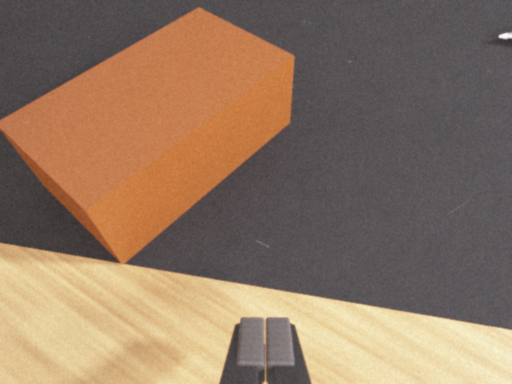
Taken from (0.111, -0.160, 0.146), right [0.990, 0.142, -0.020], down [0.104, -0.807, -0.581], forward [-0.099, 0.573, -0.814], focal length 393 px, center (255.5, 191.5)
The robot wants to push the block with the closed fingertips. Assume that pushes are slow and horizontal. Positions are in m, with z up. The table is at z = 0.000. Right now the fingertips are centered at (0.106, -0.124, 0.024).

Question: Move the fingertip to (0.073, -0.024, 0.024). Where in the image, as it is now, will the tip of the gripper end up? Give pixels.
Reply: (220, 99)

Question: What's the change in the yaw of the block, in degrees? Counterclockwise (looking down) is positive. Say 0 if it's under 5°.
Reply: 24
